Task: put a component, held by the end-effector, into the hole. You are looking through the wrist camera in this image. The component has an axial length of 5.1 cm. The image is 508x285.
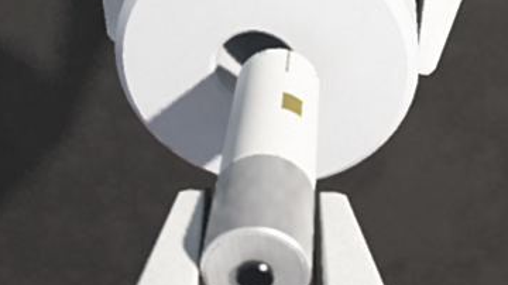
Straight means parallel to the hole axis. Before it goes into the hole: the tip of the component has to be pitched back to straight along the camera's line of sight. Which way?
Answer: Toward the lens

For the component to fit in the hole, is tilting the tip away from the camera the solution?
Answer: No

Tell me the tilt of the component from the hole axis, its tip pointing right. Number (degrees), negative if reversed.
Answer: -1.1

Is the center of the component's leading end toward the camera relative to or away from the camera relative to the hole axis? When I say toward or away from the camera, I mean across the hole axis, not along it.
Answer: toward

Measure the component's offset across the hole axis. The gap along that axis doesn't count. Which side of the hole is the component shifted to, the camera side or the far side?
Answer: The camera side, 1.8 mm.

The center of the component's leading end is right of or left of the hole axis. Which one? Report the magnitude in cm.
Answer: right, 0.46 cm

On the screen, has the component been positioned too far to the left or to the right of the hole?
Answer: It has been positioned too far to the right.
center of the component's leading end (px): (278, 84)
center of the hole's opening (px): (254, 69)
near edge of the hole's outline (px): (260, 34)
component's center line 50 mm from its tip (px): (255, 273)
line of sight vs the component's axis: 29.0°
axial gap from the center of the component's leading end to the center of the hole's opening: 0.63 cm
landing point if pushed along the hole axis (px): (281, 66)
